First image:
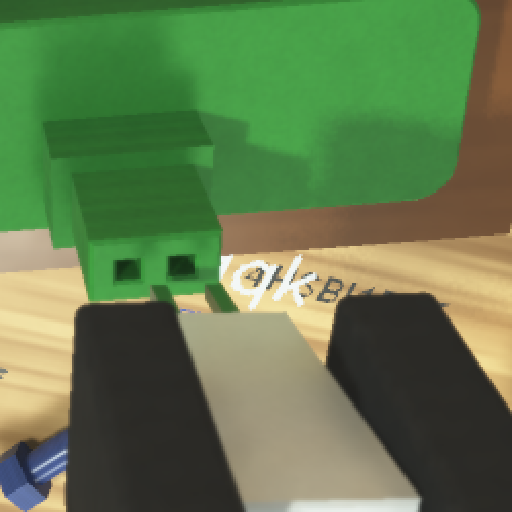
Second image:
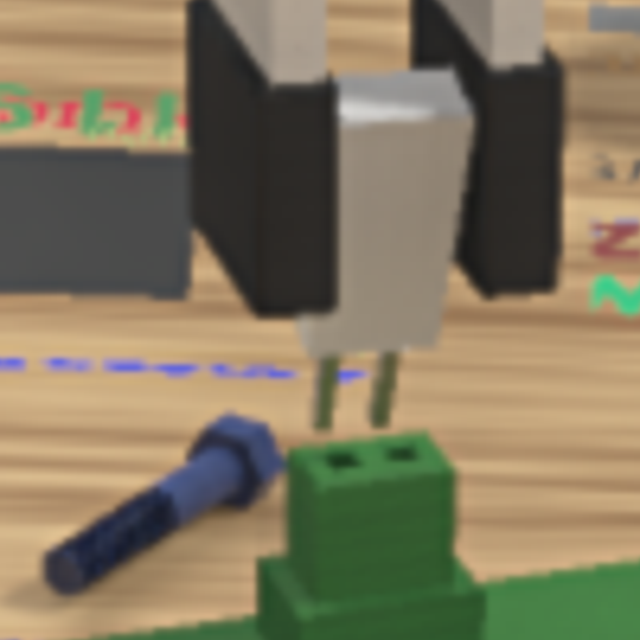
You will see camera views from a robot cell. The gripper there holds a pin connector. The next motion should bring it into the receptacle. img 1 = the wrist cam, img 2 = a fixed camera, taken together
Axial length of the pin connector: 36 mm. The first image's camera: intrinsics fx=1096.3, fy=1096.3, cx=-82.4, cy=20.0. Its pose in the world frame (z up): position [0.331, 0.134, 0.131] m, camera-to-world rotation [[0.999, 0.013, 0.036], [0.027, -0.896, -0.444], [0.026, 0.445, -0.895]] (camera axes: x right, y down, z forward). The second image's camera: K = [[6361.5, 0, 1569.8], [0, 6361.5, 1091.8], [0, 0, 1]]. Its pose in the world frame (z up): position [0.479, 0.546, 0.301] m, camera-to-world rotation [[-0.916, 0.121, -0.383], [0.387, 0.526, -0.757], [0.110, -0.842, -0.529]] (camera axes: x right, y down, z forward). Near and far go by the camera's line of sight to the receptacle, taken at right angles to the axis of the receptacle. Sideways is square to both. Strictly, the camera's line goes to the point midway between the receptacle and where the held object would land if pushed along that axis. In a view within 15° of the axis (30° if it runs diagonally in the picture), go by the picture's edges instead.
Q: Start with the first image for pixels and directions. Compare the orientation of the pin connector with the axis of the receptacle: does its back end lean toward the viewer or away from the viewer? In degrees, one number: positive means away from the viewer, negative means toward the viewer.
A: -15
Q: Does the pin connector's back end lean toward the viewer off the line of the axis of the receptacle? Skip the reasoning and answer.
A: Yes
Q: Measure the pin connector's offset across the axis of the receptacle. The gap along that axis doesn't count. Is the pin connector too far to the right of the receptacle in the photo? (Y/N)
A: Y
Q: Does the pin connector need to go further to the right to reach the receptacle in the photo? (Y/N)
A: N
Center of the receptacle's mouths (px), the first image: (155, 269)
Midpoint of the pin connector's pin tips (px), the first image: (185, 291)
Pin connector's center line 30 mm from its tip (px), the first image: (294, 490)
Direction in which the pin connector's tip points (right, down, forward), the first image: [0.00, -0.19, 0.98]
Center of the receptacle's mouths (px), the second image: (371, 456)
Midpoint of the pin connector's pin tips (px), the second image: (349, 424)
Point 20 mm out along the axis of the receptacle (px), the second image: (374, 241)
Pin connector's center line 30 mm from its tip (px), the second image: (389, 148)
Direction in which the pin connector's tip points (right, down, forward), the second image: [-0.24, 0.67, 0.70]
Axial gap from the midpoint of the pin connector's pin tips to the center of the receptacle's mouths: 3.3 mm
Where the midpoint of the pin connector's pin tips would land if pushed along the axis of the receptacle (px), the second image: (348, 458)
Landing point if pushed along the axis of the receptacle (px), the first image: (177, 268)
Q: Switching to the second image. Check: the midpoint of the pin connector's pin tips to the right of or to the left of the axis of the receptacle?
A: Left
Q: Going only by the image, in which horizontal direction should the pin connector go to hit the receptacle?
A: Rightward
